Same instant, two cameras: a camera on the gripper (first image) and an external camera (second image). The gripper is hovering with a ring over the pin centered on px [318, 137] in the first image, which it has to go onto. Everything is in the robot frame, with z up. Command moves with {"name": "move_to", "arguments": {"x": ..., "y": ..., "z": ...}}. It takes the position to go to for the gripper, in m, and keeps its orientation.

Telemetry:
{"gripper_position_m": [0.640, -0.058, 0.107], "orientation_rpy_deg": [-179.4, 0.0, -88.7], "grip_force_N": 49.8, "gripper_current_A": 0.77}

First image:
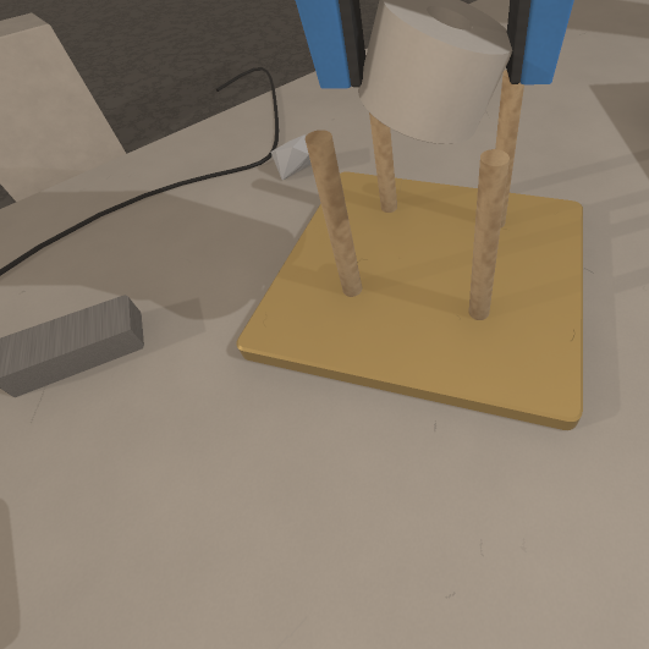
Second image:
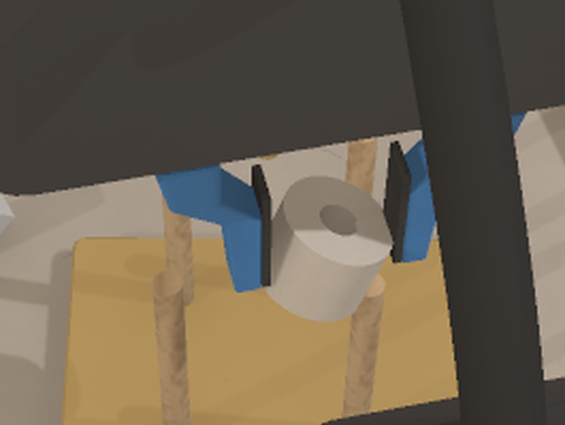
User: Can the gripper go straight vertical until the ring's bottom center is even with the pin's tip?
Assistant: {"name": "move_to", "arguments": {"x": 0.640, "y": -0.058, "z": 0.086}}
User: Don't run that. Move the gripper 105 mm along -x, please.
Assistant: {"name": "move_to", "arguments": {"x": 0.535, "y": -0.058, "z": 0.107}}
